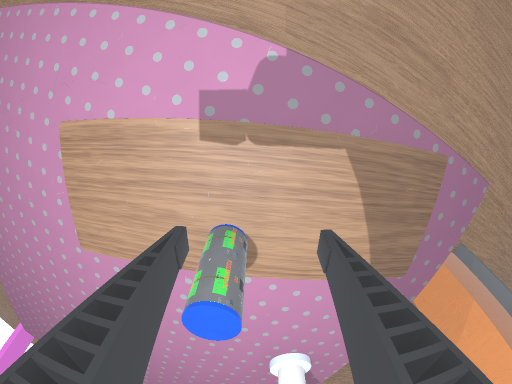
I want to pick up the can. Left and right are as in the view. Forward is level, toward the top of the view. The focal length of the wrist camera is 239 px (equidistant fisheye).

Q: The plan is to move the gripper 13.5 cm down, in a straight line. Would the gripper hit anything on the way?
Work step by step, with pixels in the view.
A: Path of the gripper's tip: (253, 241) to (255, 164)
Height above the table: 16.9 cm to 3.4 cm
Nothing is in the way.
Answer: No

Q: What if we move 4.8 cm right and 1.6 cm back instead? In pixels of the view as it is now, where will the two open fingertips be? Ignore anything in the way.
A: (287, 267) and (394, 261)

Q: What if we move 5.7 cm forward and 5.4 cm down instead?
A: (204, 107) and (304, 109)

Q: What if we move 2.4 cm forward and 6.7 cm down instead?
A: (210, 155) and (299, 157)

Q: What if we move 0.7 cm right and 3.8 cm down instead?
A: (215, 204) and (316, 206)
